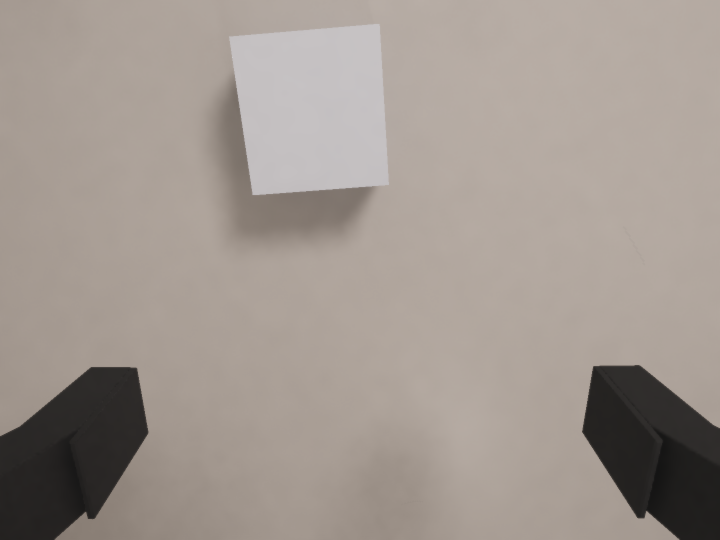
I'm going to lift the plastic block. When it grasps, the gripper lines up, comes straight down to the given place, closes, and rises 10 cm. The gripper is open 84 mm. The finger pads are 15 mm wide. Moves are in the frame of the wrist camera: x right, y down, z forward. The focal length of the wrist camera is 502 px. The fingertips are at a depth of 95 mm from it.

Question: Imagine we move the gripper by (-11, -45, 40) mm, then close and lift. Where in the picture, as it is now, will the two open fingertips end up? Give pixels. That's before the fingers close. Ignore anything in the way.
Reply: (165, 195) and (476, 193)

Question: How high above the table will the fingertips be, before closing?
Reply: 19 mm

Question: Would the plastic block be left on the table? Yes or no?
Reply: No
